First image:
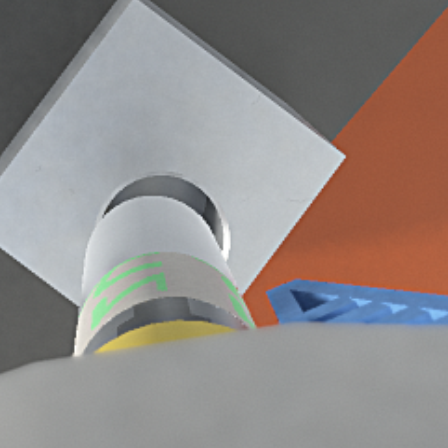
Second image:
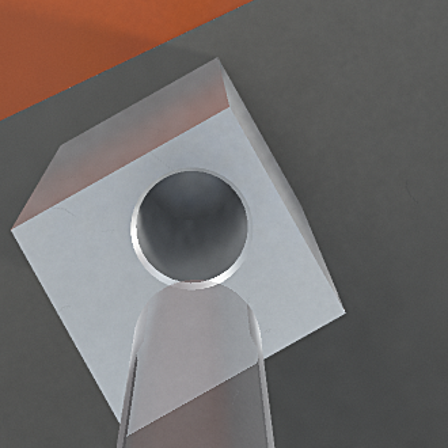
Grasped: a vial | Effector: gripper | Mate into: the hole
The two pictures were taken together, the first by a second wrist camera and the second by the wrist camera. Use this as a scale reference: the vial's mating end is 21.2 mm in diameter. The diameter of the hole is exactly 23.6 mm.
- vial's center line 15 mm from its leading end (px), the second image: [196, 397]
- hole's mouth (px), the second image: [191, 228]

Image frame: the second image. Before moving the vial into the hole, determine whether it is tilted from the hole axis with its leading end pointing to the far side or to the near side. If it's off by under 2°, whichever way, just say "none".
near side

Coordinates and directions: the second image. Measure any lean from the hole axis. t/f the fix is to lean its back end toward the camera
true
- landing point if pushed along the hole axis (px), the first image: [145, 211]

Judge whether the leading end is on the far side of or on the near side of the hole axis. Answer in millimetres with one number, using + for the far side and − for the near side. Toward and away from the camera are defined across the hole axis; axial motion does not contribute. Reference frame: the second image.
6.0

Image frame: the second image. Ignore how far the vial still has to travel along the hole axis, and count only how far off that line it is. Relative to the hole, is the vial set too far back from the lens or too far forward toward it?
Too far back from the lens, 6.0 mm.
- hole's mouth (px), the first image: [161, 239]
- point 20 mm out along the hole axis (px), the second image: [192, 271]
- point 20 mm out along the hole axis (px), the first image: [167, 272]
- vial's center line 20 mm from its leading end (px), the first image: [157, 297]
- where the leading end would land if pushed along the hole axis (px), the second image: [195, 257]
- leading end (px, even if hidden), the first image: [152, 262]

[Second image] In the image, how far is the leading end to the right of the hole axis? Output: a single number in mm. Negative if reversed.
0.6

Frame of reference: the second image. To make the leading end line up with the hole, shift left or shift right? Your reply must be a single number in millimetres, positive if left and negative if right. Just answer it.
0.6
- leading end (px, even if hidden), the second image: [197, 337]

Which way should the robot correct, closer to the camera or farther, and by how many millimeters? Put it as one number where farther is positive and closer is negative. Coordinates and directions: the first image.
+5.6 mm

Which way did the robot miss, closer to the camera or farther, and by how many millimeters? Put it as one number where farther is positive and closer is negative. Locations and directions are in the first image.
-5.6 mm
